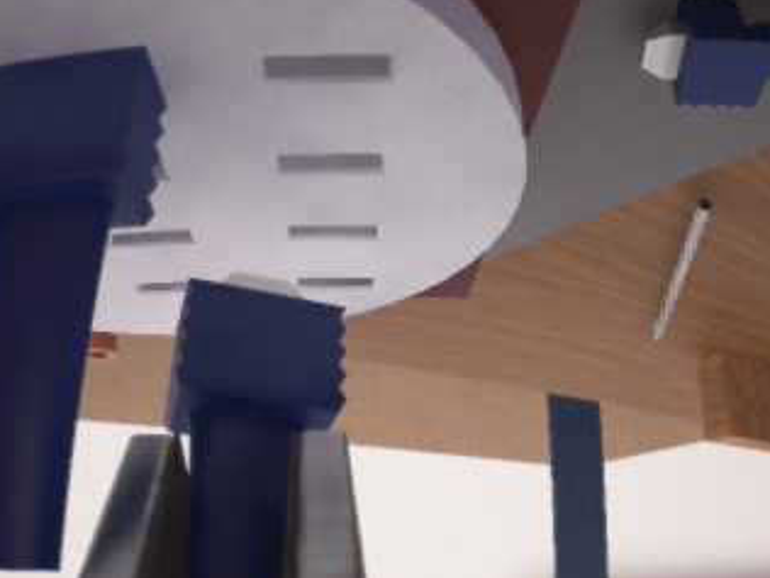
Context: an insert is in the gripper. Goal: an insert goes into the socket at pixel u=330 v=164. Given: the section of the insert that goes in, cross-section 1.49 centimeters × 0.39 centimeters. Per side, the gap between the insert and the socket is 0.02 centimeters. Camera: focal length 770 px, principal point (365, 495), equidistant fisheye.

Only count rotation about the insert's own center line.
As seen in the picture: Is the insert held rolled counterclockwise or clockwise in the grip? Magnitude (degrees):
19° clockwise
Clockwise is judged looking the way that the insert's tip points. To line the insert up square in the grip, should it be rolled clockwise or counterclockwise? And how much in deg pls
19° counterclockwise
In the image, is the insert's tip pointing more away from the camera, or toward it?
away
